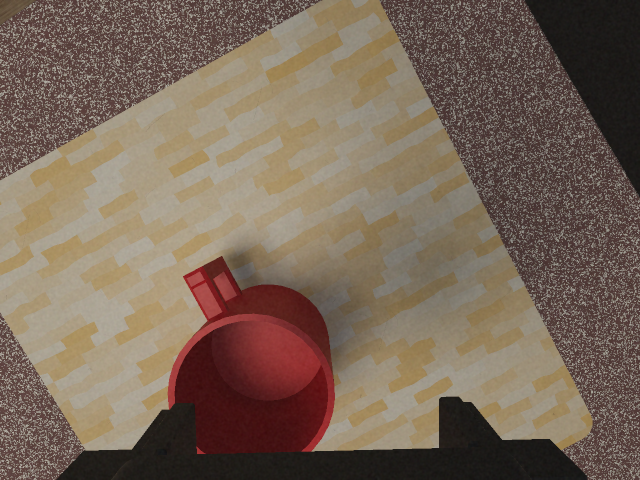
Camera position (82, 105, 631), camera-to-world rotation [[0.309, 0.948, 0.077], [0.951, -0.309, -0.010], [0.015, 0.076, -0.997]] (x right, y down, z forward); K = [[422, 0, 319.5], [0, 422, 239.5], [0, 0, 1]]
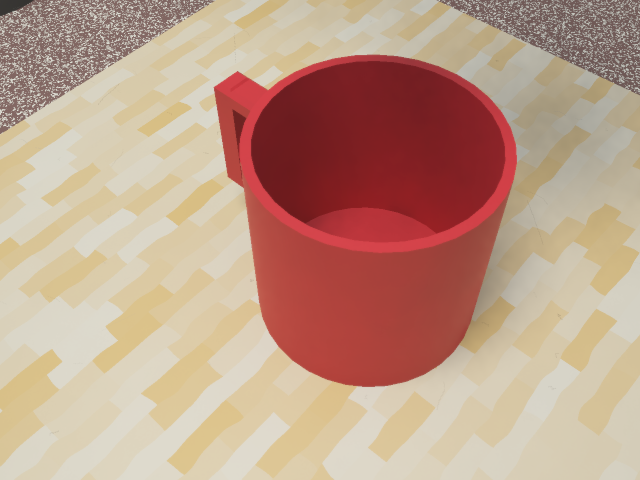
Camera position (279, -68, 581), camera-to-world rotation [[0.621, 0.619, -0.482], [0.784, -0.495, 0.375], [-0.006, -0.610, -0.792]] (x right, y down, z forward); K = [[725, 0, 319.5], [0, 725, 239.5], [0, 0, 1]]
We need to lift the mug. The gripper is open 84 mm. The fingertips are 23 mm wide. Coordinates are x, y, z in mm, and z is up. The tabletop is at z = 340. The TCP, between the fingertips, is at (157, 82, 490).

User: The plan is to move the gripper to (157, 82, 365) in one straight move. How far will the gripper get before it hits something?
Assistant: About 98 mm
